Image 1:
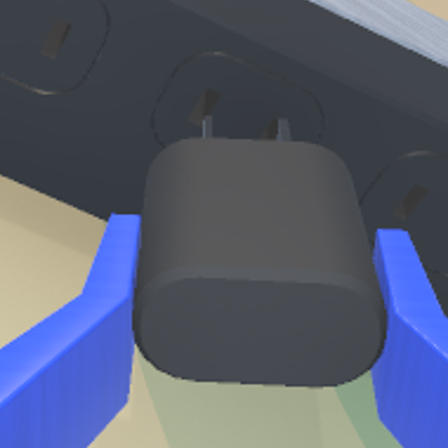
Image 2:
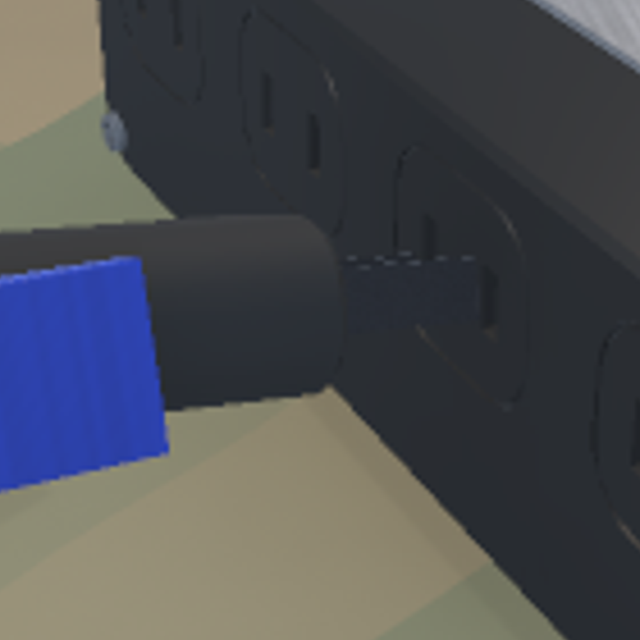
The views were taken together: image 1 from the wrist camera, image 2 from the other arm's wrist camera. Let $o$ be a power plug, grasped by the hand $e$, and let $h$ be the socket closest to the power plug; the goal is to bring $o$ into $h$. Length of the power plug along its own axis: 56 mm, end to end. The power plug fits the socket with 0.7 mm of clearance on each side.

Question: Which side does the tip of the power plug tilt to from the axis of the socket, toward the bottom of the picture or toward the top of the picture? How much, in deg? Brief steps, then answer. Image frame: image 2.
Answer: Tip at [445, 286]
30 mm back along its center line: [173, 311]
If it were straight, that would be at [175, 357]
The difference has a component of 43.9 px toward the top of the picture
At about 10.42 px/mm, that's 43.9 / 10.42 = 4.2 mm
Its tail end leans asin(4.2 / 30) = 8° that way, so its tip points toward the bottom of the picture
Answer: 8 deg down

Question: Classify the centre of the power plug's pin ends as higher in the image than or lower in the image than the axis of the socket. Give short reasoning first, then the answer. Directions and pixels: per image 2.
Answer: Tip at [445, 286], socket at [458, 275]
Gap along the axis ≈ 2.3 mm
Pushed straight in, it lands at [465, 281]
Its miss has a component of 6.9 px toward the bottom of the picture
Scale that way ≈ 9.77 px/mm
Offset = 6.9 / 9.77 = 0.7 mm
Answer: Lower

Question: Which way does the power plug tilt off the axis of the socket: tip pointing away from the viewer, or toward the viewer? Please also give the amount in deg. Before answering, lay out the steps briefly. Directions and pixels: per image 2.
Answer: If it were straight, the power plug would be seen about 65° from end-on
It's seen about 61° from end-on
Its tail end leans 65 - 61 = 4° toward the viewer, so its tip points away from the viewer
Answer: 4 deg away

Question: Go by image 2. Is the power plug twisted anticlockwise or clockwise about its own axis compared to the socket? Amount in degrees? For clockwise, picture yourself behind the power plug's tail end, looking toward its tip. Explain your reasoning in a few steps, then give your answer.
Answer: Across its tip, its midline runs from [444, 255] to [447, 316]
Matched to the socket, that would run from [450, 258] to [440, 313]
So it's rolled about 24° anticlockwise
Answer: 24 deg anticlockwise

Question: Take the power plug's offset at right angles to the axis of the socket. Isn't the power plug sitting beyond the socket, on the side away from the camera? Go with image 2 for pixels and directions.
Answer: No

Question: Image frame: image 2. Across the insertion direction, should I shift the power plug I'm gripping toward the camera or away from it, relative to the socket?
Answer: I should shift it away from the camera.

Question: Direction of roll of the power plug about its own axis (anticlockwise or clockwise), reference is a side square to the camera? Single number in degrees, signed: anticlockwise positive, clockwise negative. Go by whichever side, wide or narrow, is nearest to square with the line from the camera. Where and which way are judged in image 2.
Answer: -4

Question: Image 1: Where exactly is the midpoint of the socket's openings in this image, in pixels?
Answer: [237, 122]

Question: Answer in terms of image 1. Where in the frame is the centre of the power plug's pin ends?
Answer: [244, 133]

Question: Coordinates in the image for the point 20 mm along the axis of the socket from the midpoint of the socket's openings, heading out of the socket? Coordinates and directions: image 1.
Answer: [233, 194]

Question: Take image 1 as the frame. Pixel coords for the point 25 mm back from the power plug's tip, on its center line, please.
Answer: [250, 206]

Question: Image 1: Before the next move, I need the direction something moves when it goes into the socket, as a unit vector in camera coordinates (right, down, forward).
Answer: [0.10, -0.48, 0.87]

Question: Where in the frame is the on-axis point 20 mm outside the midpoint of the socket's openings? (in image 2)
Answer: [283, 321]

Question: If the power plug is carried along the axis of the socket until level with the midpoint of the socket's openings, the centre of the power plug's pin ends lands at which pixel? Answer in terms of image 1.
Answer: [244, 125]
